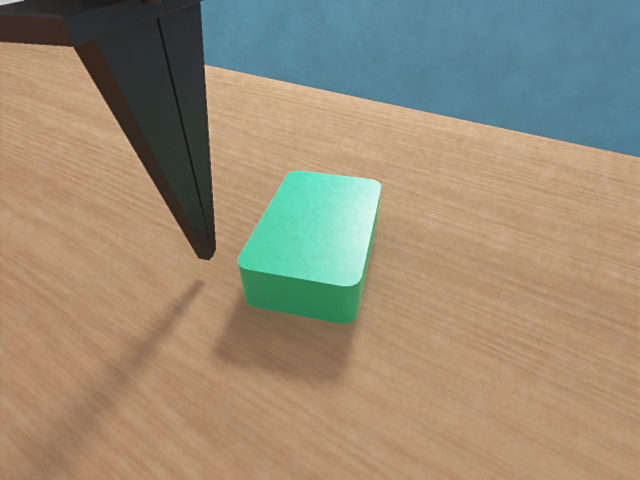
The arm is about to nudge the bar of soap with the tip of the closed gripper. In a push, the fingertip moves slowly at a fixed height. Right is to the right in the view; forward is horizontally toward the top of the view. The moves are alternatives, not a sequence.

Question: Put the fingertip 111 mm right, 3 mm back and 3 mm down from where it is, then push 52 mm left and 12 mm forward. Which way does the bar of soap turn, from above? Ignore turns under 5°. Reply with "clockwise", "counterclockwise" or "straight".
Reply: straight

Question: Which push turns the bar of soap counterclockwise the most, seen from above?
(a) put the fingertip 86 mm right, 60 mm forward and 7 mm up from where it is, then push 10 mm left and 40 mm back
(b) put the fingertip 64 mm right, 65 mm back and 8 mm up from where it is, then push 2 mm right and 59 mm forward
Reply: (b)

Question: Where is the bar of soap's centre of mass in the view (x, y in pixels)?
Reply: [318, 236]

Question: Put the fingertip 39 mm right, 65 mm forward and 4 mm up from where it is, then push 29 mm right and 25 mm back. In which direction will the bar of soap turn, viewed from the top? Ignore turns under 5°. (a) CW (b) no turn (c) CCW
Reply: a

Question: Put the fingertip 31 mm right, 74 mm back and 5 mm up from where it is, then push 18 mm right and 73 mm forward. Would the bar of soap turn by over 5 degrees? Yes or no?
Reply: No

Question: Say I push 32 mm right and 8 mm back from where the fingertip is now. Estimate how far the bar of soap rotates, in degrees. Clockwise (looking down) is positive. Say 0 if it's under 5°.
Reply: -11

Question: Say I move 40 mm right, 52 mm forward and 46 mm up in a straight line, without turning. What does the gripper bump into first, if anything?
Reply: Nothing

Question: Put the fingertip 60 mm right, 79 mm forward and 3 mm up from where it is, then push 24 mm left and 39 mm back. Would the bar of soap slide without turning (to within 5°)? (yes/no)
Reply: no

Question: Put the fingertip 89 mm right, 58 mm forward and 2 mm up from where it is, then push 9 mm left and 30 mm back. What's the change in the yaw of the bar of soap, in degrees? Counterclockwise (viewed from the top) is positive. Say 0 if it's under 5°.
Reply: -12

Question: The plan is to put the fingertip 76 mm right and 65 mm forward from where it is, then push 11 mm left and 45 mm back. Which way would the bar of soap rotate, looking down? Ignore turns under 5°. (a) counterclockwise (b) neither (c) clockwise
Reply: c

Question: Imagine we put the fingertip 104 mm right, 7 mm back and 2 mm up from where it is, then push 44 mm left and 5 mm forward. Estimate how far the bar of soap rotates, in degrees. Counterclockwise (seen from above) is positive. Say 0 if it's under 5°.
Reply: -7

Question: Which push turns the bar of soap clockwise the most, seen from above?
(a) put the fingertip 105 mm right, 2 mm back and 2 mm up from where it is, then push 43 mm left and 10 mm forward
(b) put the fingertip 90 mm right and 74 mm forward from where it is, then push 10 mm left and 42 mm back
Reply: (b)

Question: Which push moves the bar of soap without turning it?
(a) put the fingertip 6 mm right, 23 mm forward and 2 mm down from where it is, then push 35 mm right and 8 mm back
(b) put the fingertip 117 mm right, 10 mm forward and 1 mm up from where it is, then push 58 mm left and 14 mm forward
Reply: (a)

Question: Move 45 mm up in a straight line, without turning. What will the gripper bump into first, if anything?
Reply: Nothing
